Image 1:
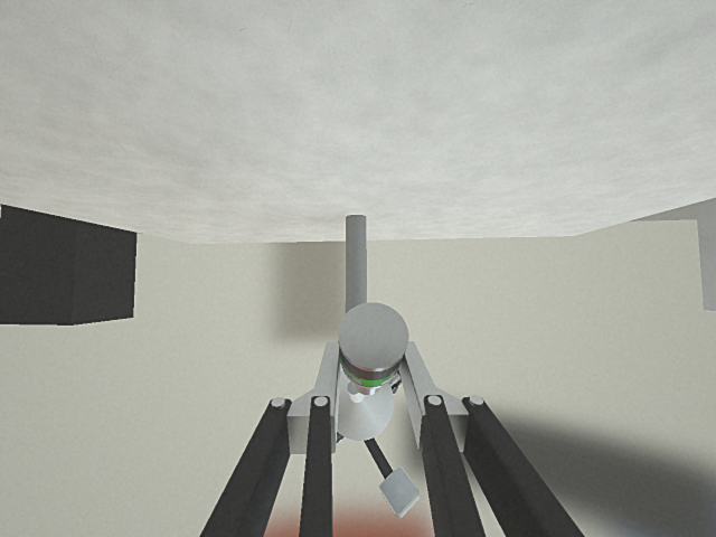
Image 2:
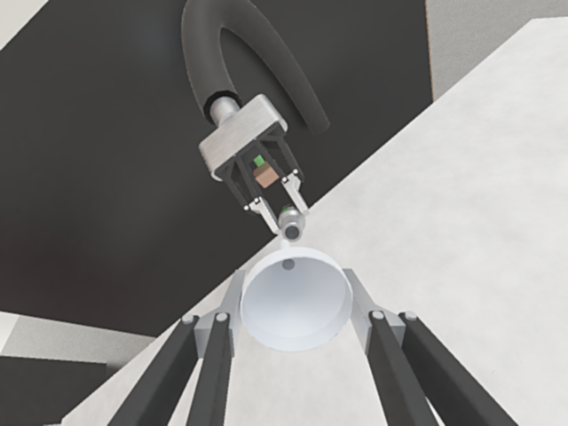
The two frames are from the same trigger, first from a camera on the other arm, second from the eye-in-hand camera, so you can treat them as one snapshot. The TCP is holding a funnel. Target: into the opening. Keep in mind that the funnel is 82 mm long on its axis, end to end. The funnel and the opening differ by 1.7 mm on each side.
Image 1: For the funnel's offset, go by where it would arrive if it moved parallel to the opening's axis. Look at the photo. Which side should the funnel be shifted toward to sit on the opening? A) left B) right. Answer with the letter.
B
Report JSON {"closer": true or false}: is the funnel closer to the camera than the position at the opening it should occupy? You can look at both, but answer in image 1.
{"closer": true}
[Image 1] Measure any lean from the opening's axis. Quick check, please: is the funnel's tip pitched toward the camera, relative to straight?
Yes
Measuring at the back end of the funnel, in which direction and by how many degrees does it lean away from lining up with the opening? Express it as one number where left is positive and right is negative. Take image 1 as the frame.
-3°
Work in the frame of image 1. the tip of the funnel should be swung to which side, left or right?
right
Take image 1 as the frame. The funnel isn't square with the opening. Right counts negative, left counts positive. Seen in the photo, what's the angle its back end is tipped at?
-3°
